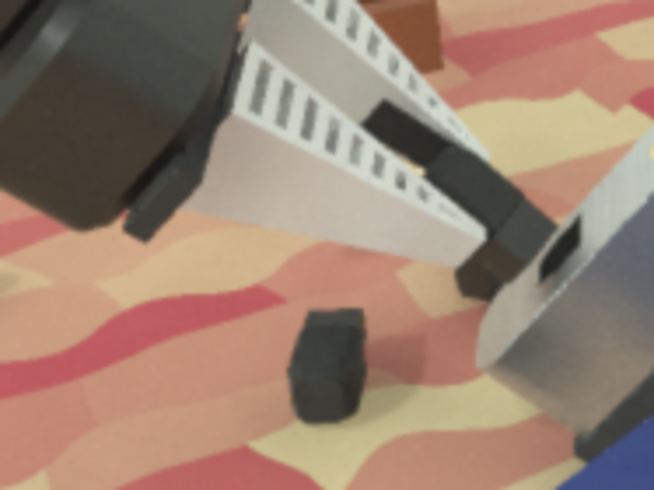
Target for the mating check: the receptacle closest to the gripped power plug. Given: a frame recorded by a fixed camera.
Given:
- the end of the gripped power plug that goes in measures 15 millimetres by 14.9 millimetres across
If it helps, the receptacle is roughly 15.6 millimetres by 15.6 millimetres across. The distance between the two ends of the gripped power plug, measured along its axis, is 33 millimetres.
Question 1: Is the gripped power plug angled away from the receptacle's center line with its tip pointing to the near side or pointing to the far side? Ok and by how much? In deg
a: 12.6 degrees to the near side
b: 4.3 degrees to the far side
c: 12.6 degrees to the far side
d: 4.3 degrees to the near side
a

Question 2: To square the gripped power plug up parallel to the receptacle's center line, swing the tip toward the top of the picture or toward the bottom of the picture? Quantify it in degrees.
5.2 degrees up

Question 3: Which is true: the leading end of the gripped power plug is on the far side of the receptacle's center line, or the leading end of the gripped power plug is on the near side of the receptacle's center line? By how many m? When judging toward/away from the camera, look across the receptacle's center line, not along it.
Unclear from this view: probably between 0.002 m to the near side and 0.011 m to the far side. I'd look again from closer, or from another side.

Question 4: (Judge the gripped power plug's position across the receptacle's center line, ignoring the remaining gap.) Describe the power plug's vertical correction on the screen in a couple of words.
Move it up

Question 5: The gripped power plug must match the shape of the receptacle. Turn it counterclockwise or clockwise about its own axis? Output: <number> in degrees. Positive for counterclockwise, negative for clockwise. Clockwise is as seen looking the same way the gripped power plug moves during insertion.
29.4

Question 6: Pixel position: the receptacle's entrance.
[560, 250]

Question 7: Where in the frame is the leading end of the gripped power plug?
[531, 259]

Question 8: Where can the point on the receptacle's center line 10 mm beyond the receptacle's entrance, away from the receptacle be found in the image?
[528, 228]

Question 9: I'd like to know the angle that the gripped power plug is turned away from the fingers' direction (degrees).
20.4

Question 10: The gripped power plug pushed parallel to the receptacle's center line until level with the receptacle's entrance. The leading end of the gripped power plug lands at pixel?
[546, 269]

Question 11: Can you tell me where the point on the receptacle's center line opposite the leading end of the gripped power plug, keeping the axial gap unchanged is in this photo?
[545, 240]

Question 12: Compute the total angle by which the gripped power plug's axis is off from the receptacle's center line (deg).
13.6
